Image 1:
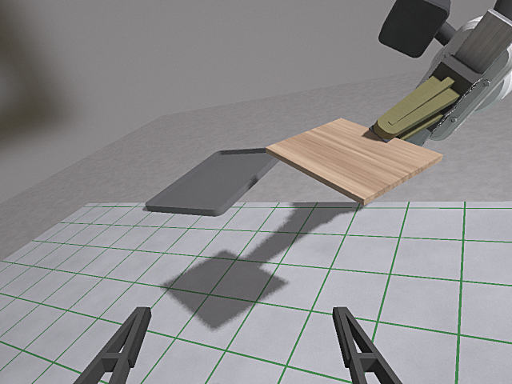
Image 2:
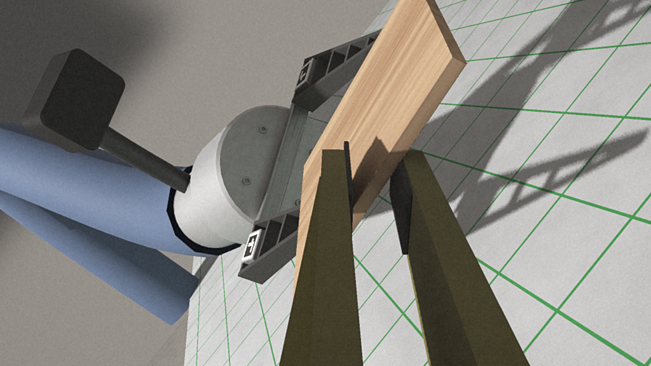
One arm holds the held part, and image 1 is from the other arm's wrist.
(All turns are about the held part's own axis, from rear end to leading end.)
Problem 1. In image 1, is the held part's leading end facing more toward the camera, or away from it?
toward

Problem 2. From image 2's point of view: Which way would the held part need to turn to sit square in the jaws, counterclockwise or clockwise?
counterclockwise
